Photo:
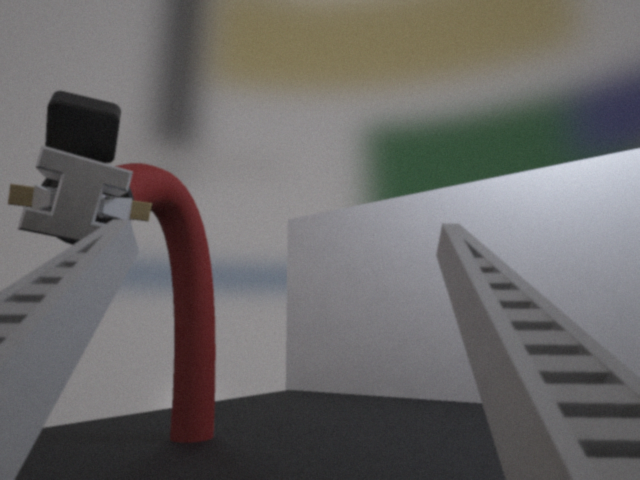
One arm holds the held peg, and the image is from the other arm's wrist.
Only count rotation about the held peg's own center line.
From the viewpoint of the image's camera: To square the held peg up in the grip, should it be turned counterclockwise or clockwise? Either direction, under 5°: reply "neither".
Counterclockwise
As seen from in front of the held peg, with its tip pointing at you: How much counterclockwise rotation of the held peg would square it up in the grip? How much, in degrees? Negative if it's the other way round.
+6.8
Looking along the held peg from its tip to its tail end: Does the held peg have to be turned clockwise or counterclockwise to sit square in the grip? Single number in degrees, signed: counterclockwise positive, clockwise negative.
+6.8
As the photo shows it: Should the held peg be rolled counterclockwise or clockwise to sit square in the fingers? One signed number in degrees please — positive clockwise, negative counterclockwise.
-6.8
